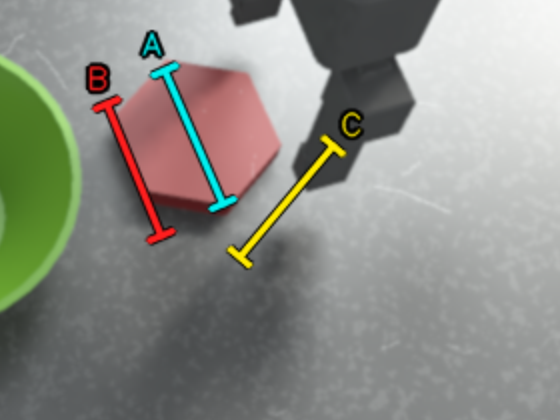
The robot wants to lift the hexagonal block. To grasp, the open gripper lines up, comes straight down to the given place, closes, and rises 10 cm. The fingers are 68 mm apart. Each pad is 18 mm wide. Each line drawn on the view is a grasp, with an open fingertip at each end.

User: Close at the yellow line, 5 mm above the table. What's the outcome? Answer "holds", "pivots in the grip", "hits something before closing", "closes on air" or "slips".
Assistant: closes on air
